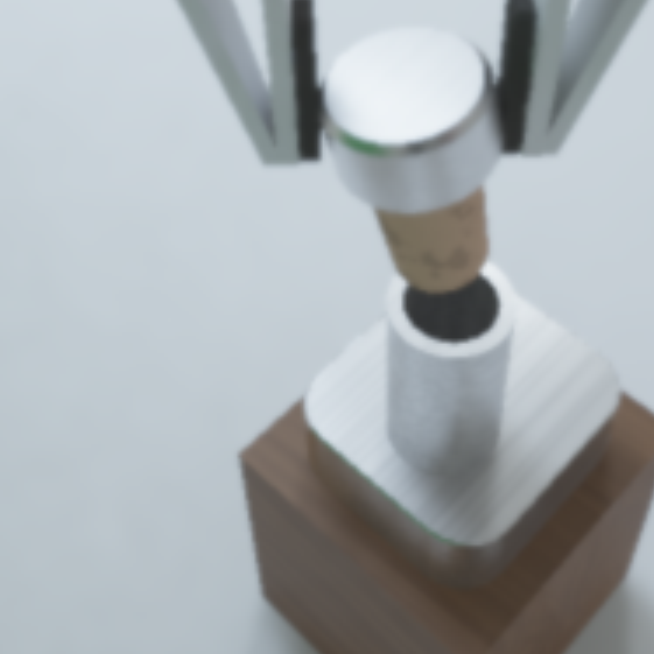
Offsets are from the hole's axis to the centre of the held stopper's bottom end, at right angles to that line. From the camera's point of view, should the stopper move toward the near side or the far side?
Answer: Toward the far side.
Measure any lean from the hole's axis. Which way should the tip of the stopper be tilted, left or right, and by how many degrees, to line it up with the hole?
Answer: Left, 9 degrees
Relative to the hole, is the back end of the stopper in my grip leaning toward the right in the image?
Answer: No
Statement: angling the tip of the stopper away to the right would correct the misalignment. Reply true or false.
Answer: false
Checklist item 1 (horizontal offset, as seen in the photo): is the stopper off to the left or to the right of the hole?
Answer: Left
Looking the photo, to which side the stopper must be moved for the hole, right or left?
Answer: Right
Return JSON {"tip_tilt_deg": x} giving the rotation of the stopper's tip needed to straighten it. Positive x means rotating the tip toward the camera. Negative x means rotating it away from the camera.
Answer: {"tip_tilt_deg": 3}
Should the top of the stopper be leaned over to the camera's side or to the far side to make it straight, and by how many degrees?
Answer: To the far side, 3 degrees.
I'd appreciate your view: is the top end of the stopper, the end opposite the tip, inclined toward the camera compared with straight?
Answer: Yes
